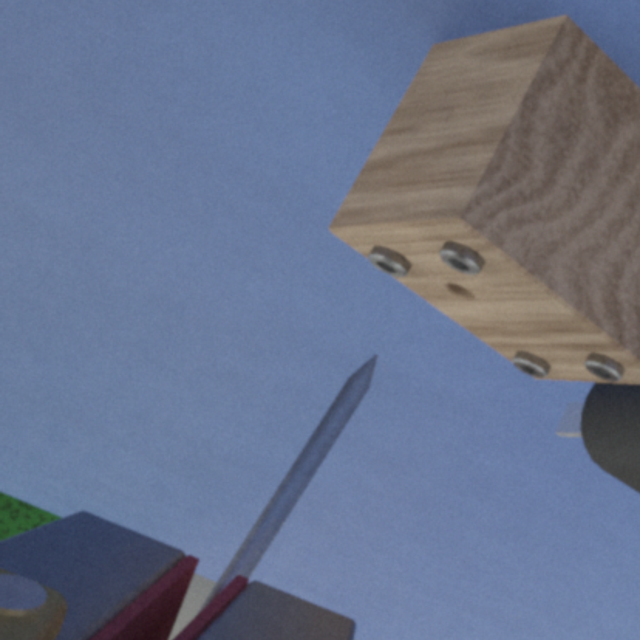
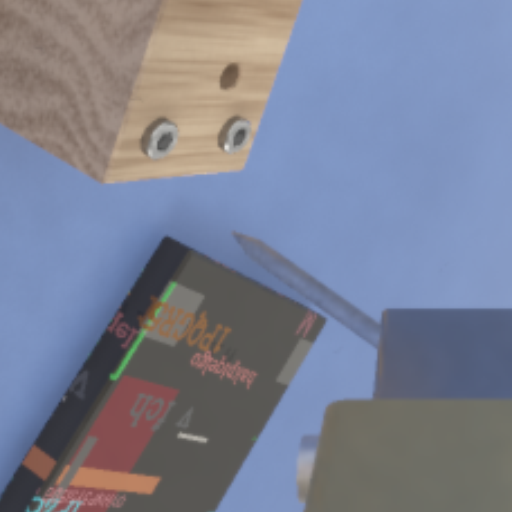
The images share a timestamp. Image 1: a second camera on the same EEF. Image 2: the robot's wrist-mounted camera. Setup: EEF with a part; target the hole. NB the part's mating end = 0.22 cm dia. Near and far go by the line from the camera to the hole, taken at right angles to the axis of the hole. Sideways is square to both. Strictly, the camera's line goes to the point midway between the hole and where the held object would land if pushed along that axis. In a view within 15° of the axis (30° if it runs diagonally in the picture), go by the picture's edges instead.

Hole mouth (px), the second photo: (231, 76)
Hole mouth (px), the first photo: (459, 291)
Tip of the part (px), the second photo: (232, 232)
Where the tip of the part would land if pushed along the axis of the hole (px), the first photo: (443, 228)
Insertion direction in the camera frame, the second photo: [-0.83, -0.38, 0.40]
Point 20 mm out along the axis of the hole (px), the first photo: (377, 452)
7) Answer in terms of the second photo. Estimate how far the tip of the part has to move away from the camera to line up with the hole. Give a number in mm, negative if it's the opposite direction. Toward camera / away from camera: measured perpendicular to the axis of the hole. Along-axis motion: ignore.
+7
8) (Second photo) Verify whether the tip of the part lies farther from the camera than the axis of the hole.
No
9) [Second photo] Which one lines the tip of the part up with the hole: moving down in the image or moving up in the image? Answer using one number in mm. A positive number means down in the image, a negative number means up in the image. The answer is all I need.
-15
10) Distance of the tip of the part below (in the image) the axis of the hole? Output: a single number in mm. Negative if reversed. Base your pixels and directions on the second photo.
+15
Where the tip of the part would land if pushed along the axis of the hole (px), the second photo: (131, 174)
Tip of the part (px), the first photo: (376, 355)
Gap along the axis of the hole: 15 mm
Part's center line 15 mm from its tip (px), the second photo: (340, 309)
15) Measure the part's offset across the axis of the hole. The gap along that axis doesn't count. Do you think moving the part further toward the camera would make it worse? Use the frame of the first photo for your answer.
Yes
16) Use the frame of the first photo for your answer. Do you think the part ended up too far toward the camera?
Yes
